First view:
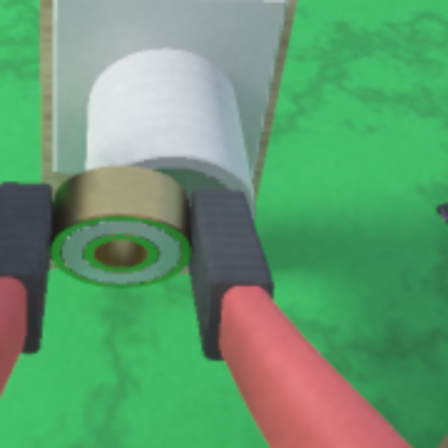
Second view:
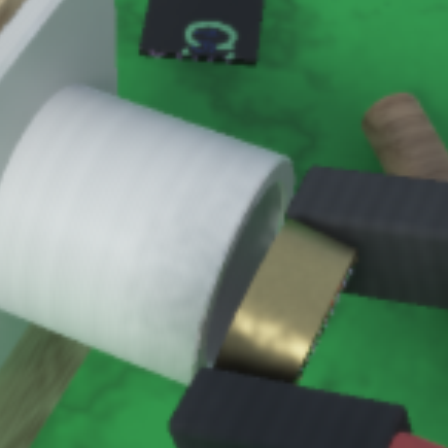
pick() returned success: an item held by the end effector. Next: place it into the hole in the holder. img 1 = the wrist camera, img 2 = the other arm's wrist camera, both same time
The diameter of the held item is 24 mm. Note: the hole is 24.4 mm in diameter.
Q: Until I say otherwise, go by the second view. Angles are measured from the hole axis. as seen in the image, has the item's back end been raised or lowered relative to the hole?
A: it's been lowered.
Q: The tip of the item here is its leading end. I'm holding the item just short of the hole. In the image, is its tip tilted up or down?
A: Up
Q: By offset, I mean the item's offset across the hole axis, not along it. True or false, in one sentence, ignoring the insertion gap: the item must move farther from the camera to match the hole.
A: True, it must move farther from the camera.
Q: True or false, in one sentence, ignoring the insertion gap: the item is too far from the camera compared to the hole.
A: False, it is not too far from the camera.
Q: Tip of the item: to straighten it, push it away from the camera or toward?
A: Away
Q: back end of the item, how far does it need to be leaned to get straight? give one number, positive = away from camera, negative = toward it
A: -7°
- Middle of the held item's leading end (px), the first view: (120, 205)
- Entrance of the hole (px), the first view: (170, 216)
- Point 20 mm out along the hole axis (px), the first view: (177, 314)
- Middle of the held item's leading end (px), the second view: (247, 308)
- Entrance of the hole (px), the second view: (247, 275)
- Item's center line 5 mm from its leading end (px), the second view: (284, 326)
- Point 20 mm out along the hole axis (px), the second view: (394, 329)
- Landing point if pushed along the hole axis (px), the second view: (218, 298)
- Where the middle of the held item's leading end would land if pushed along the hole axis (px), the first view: (120, 189)
